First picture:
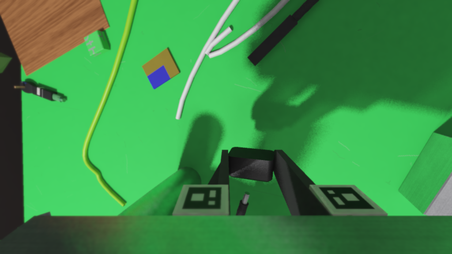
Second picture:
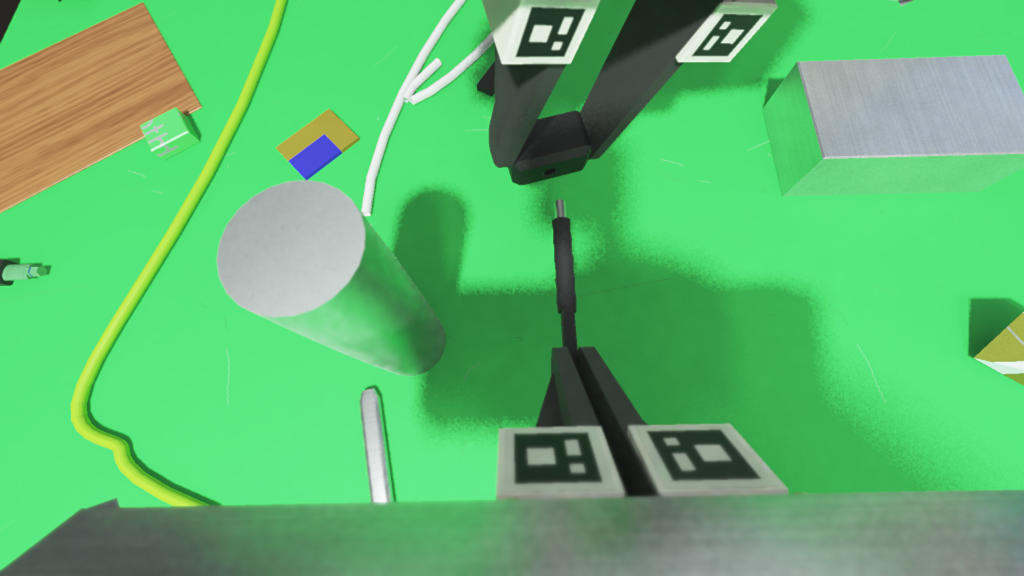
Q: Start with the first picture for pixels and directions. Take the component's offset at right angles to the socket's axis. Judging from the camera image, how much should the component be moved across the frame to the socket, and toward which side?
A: 1 mm toward the right
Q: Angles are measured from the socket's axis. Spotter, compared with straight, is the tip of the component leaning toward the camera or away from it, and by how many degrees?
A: Away from the camera, 6°
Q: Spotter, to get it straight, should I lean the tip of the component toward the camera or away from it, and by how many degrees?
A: Toward the camera, 6°
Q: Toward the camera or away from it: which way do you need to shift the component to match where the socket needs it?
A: Away
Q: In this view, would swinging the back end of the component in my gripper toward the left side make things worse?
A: Yes
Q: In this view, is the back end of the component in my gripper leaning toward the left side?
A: Yes
